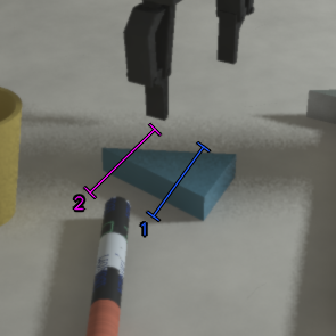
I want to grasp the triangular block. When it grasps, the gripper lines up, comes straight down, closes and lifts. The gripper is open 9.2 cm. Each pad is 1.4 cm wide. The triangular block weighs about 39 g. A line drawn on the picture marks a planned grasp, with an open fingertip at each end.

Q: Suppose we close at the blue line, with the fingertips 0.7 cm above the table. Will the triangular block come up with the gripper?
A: Yes.
